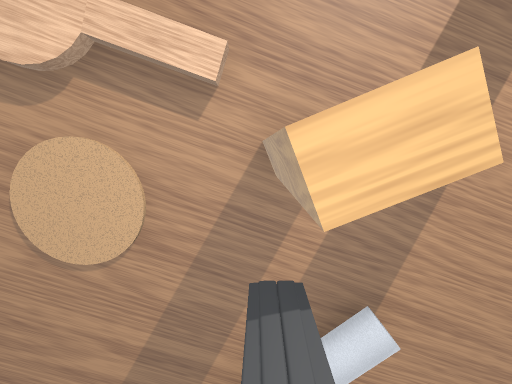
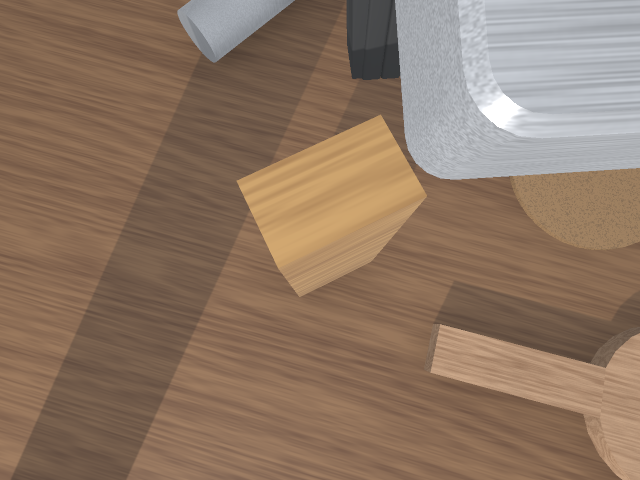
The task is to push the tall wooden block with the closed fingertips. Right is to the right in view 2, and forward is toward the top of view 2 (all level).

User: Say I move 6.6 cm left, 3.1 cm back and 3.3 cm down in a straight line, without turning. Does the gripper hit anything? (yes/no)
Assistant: no
